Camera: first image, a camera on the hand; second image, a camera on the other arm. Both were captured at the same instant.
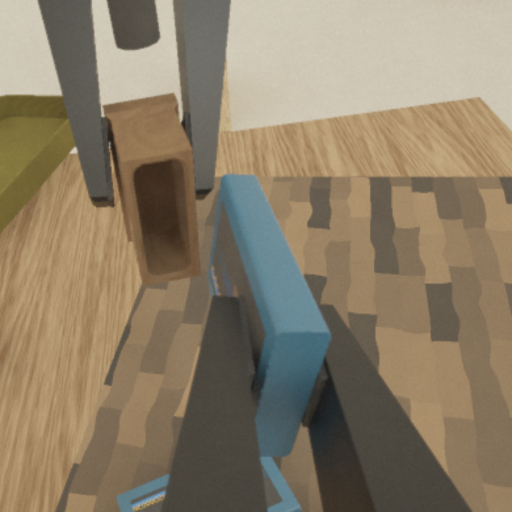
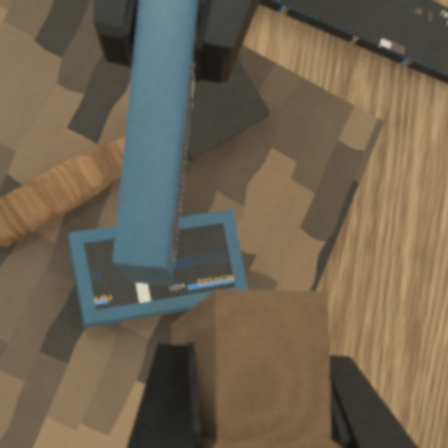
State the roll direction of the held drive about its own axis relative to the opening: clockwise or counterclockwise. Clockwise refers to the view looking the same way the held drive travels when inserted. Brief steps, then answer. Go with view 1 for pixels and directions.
Across its leading end, its midline runs from (213, 231) to (247, 232)
Matched to the opening, that would run from (213, 234) to (247, 229)
So it's rolled about 10° clockwise
So: clockwise
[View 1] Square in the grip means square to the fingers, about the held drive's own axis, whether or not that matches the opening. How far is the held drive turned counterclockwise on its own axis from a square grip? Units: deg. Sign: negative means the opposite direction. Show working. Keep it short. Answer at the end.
Across its leading end, its midline runs from (213, 231) to (247, 232)
Square in the fingers, that would run from (213, 231) to (247, 232)
So it's rolled about 0°
So: 0
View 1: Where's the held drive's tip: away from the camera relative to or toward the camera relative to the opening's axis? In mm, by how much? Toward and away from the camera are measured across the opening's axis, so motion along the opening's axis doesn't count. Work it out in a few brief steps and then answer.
View 1: leading end at (230, 232), opening at (165, 224)
View 2: leading end at (146, 276), opening at (236, 310)
Let g be the gap along the axis, d the offset away from view 1's camera, and s the offset to the right in view 1
s ≈ 17.2 mm
In view 1 it looks 7.8 mm out along the axis: 0.6 g + 0.8 d - 0.07 s = 7.8
In view 2 it looks 7.4 mm out along the axis: 0.99 g - 0.13 d + 0.07 s = 7.4
Solving: g = 7.0 mm, d = 6.0 mm
So: away, 6.0 mm
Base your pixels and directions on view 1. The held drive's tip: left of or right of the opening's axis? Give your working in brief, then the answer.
Leading end at (230, 232), opening at (165, 224)
Gap along the axis ≈ 7.0 mm
Pushed straight in, it lands at (224, 218)
Its miss has a component of 57.8 px right
Scale that way ≈ 3.36 px/mm
Offset = 57.8 / 3.36 = 17.2 mm
So: right
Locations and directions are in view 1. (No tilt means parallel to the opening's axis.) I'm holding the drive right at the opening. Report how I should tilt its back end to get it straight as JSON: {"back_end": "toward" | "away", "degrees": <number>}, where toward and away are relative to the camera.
{"back_end": "away", "degrees": 8}
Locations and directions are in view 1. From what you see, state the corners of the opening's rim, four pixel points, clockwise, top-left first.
(131, 169), (183, 159), (192, 270), (149, 279)
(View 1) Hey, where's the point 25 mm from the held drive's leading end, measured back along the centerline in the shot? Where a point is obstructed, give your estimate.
(246, 281)
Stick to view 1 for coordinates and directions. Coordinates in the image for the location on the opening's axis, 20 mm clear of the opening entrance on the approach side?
(178, 267)
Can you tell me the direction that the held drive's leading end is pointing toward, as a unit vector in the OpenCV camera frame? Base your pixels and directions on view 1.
[-0.07, -0.62, 0.78]
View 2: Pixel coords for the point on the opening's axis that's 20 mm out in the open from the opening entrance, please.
(234, 213)
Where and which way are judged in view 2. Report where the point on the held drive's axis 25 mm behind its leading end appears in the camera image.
(159, 151)
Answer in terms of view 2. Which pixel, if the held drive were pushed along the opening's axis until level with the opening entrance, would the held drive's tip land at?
(146, 310)
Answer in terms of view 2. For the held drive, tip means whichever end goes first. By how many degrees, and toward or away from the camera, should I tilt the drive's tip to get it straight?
6 degrees, toward the camera.
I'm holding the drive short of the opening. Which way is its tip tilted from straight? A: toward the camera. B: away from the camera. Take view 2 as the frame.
B
